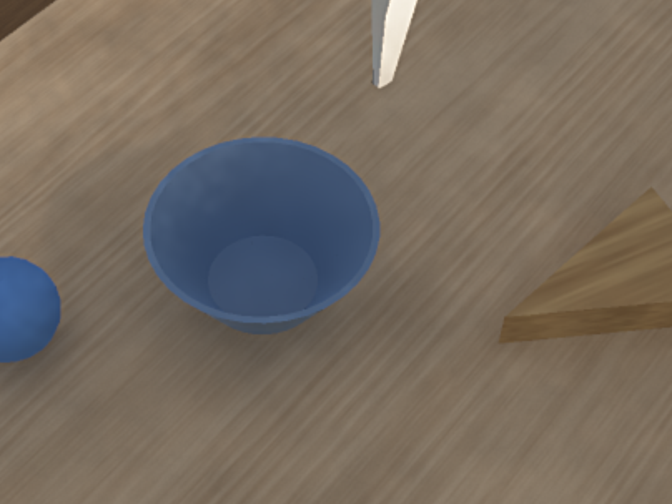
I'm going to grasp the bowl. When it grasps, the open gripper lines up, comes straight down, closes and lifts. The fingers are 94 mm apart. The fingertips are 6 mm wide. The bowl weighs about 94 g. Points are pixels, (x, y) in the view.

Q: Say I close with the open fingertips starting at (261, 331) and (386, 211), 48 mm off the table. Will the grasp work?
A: No
